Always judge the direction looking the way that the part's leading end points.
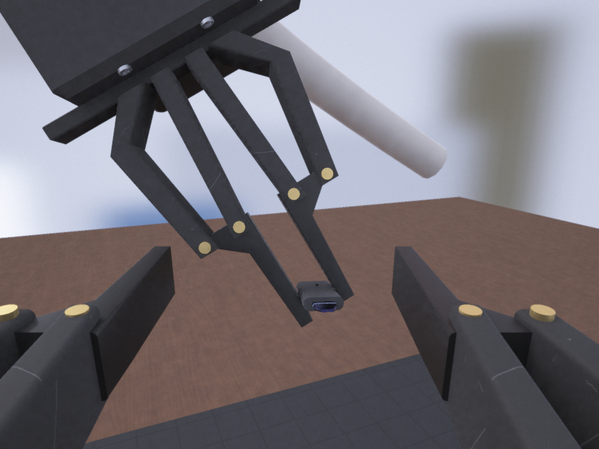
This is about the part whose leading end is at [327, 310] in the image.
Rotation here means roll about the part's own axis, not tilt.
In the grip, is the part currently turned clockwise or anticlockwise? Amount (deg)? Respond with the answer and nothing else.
30° anticlockwise
